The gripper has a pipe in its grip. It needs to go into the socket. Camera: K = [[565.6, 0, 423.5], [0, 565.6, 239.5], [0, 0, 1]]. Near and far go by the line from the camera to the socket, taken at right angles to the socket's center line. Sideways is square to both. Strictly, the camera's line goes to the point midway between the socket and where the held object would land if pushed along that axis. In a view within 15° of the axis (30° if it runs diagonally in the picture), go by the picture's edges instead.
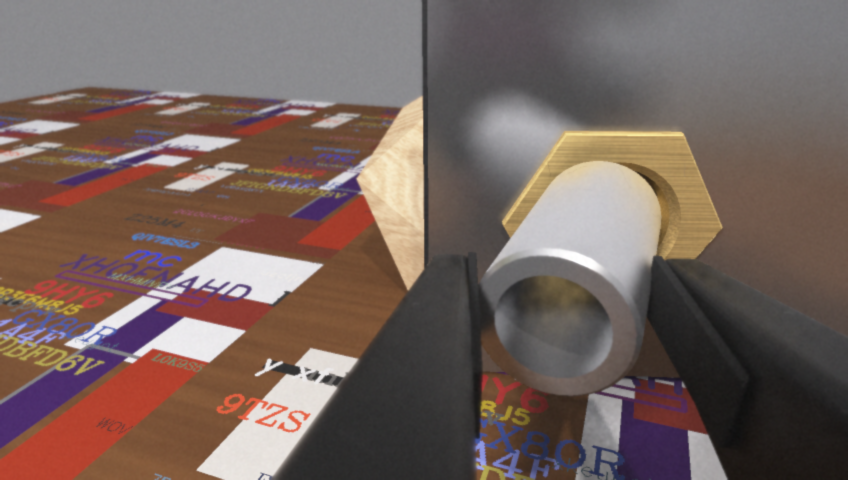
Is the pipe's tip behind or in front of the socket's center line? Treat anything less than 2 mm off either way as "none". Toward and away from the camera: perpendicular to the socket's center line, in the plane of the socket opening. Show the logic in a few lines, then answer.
Leading end at [598, 217], socket at [611, 226]
Gap along the axis ≈ 7.1 mm
Pushed straight in, it lands at [591, 206]
Its miss has a component of 27.8 px toward the viewer
Scale that way ≈ 3.83 px/mm
Offset = 27.8 / 3.83 = 7.3 mm
Answer: in front
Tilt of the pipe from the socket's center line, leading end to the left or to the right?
right
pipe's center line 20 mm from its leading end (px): [582, 253]
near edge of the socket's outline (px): [584, 180]
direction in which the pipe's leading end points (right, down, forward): [0.40, -0.38, 0.83]
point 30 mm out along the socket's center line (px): [649, 288]
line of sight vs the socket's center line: 27°
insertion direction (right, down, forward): [0.06, -0.41, 0.91]
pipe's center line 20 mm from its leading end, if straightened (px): [621, 257]
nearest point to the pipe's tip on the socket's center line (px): [619, 239]
